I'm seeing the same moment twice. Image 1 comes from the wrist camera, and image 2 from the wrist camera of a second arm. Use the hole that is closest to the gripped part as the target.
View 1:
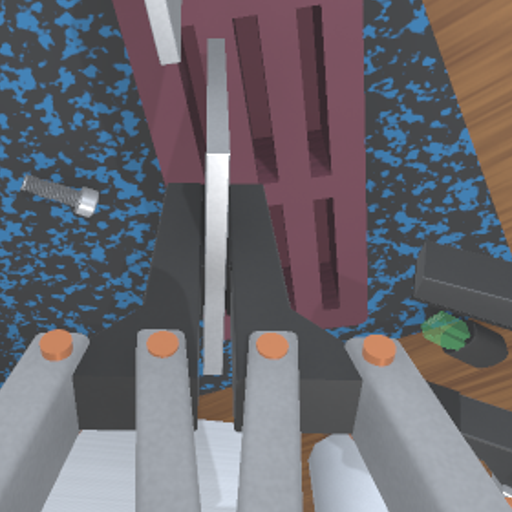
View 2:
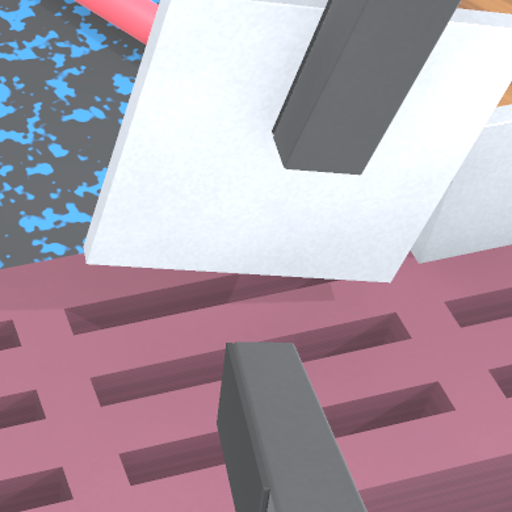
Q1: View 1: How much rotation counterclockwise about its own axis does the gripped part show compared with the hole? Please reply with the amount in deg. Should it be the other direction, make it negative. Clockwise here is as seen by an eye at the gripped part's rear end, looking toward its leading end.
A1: -10
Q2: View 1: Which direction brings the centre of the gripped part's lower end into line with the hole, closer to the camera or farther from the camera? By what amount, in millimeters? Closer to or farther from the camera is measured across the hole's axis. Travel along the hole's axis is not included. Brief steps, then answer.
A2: View 1: leading end at (214, 137), hole at (201, 116)
View 2: leading end at (239, 265), hole at (220, 290)
Let g be the gap along the axis, d the offset away from view 1's camera, and s the offset to the right in view 1
s ≈ 3.0 mm
In view 1 it looks 5.1 mm out along the axis: 0.62 g + 0.79 d - 0.01 s = 5.1
In view 2 it looks 4.6 mm out along the axis: 0.66 g - 0.29 d - 0.69 s = 4.6
Solving: g = 9.6 mm, d = -1.1 mm
So: Farther, 1.1 mm
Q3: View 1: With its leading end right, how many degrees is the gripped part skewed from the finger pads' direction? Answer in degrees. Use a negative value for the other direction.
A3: 0
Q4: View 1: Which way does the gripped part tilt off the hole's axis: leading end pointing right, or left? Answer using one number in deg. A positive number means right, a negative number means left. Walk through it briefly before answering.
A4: Leading end at (214, 137)
50 mm back along its center line: (215, 276)
If it were straight, that would be at (222, 308)
The difference has a component of 5.9 px left
At about 5.46 px/mm, that's 5.9 / 5.46 = 1.1 mm
Its rear end leans asin(1.1 / 50) = 1° that way, so its leading end points right
So: 1
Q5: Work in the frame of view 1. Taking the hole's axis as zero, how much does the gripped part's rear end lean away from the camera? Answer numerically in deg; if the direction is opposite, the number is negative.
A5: -10
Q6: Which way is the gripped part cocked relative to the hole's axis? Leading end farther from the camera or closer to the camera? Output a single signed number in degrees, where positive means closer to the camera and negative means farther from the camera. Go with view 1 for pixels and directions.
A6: -10
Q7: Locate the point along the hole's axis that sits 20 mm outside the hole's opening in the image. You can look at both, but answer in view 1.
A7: (202, 169)
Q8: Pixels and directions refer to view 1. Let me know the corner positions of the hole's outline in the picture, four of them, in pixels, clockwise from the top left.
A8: (169, 28), (193, 24), (227, 189), (207, 191)
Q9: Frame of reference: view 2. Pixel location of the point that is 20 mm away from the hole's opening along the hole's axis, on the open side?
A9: (238, 208)
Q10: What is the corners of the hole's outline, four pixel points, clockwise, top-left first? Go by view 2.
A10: (63, 308), (357, 249), (372, 273), (73, 335)
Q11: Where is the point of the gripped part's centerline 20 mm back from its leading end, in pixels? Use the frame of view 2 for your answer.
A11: (281, 174)
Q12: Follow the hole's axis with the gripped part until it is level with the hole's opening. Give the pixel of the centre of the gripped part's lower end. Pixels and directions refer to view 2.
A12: (230, 304)
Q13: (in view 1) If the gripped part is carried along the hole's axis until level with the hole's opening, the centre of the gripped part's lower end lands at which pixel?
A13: (213, 113)
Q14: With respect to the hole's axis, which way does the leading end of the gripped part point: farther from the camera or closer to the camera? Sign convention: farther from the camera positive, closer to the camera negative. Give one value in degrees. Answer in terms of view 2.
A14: -5
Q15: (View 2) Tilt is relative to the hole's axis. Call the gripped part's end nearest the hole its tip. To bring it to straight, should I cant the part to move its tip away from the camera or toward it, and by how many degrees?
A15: Tip away from the camera, 5°
